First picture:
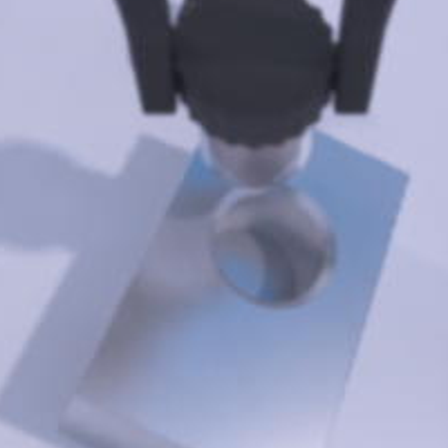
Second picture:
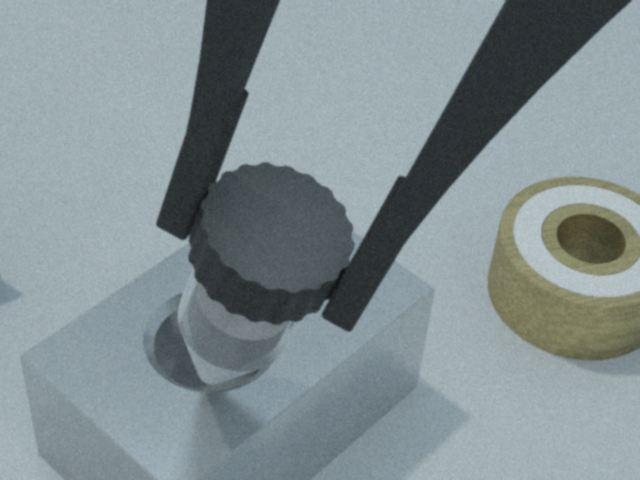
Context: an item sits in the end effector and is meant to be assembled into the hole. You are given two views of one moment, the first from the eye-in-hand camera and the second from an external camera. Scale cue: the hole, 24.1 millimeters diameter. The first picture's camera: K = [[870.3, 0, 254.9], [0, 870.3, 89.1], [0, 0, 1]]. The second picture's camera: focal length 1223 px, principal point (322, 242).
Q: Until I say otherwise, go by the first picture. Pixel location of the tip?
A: (255, 183)
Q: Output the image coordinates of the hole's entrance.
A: (273, 242)
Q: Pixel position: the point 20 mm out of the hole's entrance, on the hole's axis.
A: (303, 204)
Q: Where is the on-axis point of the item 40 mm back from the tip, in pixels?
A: (255, 79)
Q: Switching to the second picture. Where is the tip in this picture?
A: (210, 372)
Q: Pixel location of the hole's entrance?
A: (211, 337)
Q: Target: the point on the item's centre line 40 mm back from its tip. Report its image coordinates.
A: (263, 257)
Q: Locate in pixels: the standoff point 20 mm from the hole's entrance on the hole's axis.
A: (211, 272)
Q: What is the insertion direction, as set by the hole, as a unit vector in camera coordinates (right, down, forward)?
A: [-0.06, 0.69, 0.72]
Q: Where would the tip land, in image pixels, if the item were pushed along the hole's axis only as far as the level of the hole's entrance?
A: (211, 385)
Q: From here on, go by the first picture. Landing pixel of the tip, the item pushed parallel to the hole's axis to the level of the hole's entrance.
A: (250, 191)
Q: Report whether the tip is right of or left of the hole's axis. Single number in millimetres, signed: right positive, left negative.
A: -5.1
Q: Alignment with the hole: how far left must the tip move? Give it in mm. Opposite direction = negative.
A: -5.1
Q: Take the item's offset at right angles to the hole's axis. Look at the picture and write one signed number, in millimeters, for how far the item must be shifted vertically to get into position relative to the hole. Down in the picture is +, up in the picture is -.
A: +11.0 mm
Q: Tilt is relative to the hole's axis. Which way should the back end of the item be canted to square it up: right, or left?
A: It should be canted right.
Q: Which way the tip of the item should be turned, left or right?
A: It should be turned to the left.
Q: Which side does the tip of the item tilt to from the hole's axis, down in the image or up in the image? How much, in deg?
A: Down, 1°
